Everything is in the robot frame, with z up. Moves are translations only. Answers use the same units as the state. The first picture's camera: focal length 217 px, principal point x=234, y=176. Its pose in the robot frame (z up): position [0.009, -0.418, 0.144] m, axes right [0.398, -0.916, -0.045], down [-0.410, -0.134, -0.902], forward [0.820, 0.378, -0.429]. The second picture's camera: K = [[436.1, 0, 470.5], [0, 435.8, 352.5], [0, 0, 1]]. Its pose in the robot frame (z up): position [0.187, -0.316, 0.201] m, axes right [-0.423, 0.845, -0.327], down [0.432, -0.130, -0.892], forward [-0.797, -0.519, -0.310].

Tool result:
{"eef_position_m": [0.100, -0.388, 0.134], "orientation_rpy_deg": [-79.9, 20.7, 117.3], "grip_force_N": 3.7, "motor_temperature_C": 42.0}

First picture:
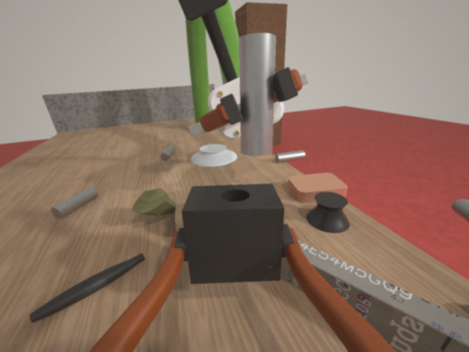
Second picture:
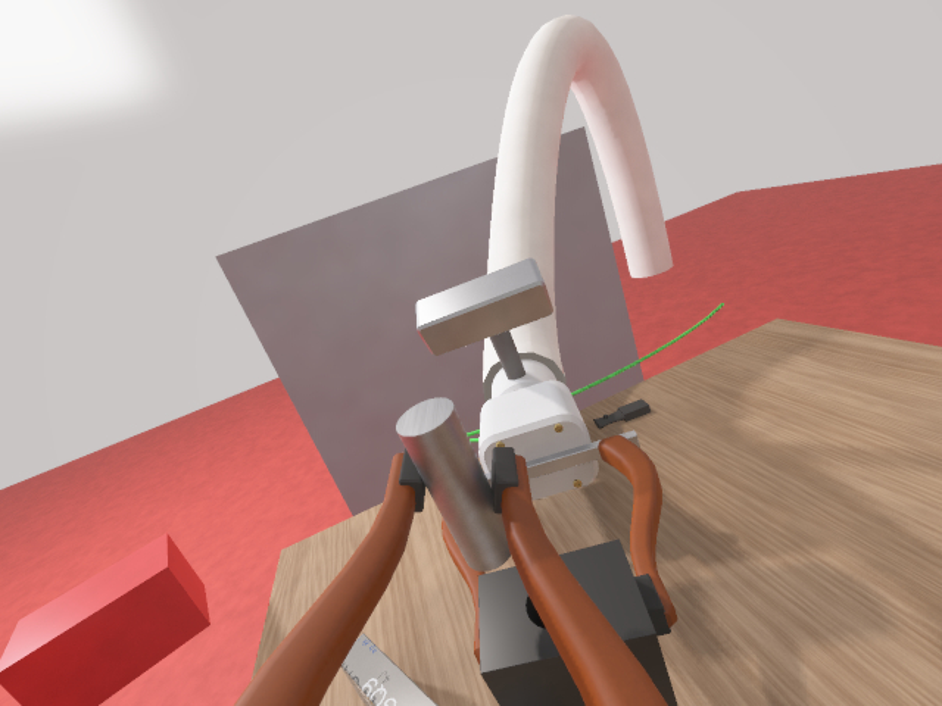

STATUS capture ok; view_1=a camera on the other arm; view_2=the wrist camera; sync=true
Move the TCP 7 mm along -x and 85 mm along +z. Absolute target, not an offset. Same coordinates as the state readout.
[0.093, -0.388, 0.219]
